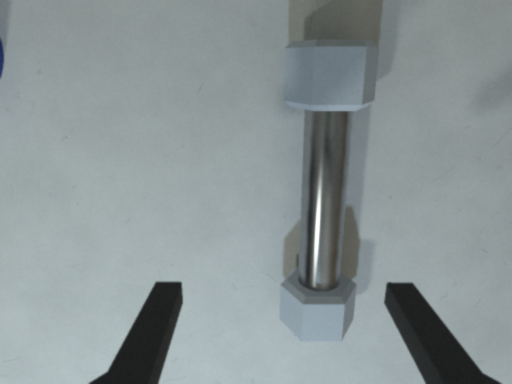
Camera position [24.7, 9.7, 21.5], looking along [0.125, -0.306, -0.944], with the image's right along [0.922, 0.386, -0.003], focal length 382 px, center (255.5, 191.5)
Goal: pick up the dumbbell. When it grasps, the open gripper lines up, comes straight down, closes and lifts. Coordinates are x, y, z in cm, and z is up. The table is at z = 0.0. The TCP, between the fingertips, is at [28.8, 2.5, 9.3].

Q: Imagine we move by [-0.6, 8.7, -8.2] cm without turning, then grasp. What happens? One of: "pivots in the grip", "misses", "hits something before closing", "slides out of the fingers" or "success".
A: pivots in the grip

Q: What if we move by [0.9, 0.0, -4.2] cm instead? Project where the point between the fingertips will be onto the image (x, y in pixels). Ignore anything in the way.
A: [294, 248]

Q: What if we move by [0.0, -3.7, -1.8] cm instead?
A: [247, 335]

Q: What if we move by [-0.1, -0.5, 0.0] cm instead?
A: [276, 303]
